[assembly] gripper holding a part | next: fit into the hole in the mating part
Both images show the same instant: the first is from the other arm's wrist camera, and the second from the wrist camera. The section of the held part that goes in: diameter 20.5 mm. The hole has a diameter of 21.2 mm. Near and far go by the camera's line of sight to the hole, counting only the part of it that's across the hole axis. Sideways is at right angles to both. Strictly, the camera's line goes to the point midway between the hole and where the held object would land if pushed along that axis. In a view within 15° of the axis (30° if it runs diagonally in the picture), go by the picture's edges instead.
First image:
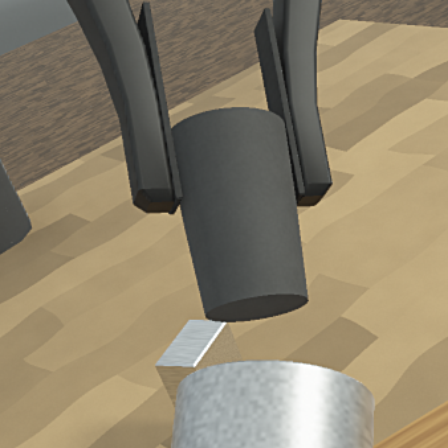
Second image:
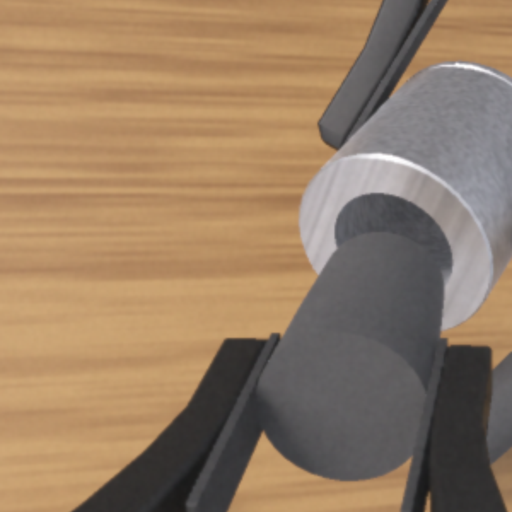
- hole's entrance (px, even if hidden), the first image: [277, 397]
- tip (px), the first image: [257, 308]
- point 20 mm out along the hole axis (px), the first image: [283, 297]
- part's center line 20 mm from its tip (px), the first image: [238, 202]
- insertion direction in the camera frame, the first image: [-0.01, 0.93, -0.37]
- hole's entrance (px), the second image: [392, 248]
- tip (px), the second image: [383, 288]
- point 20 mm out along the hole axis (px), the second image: [337, 319]
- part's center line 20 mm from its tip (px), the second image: [360, 355]
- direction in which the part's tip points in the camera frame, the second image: [0.04, -0.40, 0.92]
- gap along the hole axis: 14.9 mm
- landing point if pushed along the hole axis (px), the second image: [422, 236]
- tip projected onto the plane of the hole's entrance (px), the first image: [251, 385]
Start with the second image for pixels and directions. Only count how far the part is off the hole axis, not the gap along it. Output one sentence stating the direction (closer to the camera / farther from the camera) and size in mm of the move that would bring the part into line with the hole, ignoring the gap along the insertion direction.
Move it 6.1 mm farther from the camera.
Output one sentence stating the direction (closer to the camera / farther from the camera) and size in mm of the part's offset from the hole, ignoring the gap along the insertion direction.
The part is 6.1 mm closer to the camera.
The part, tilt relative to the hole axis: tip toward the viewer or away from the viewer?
away
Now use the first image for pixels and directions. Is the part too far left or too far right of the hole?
left
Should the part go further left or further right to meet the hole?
right
